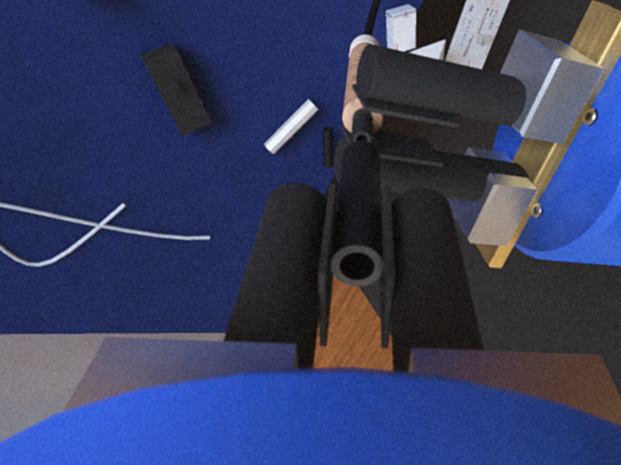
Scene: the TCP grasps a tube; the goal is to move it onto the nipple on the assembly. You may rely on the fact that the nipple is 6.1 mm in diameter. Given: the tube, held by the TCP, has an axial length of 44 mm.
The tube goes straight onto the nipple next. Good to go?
Yes. It's lined up and straight, so guide it straight on.
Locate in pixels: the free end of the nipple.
[361, 139]
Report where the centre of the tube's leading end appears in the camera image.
[361, 158]
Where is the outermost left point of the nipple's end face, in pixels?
[353, 139]
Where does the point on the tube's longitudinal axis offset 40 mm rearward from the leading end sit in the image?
[357, 252]
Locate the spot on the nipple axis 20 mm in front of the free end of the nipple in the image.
[360, 175]
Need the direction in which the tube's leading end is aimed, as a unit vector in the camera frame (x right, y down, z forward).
[0.01, -0.61, 0.79]
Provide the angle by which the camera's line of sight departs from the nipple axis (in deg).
24.1°
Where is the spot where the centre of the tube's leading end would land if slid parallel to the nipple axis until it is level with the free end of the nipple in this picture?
[361, 139]
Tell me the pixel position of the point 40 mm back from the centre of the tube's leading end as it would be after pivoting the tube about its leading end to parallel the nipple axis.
[357, 252]
